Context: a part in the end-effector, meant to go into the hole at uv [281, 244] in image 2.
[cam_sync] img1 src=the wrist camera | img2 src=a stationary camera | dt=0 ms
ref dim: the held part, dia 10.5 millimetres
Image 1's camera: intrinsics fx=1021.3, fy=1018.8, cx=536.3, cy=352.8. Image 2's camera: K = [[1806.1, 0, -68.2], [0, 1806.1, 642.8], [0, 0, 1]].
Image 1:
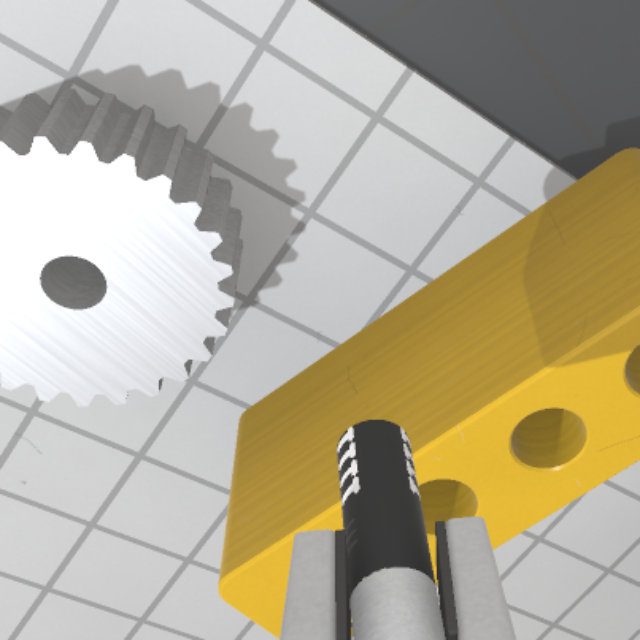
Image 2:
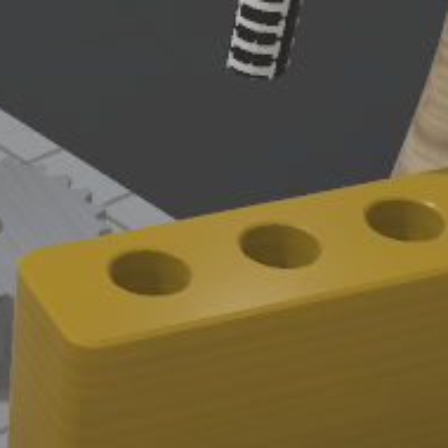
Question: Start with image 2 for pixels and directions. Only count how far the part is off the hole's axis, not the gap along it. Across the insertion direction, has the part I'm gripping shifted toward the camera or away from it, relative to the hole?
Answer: It has shifted away from the camera.

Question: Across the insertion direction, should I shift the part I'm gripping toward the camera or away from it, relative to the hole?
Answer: I should shift it toward the camera.

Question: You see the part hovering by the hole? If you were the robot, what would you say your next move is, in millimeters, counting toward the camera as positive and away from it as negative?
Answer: +28.4 mm

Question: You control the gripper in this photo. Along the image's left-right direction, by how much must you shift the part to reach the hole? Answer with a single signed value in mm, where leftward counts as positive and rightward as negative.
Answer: -8.6 mm

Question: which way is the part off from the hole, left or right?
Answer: left

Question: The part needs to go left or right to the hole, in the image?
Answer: Right

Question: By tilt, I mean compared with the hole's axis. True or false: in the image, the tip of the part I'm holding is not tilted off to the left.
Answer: False

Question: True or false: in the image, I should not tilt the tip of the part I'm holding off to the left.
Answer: True
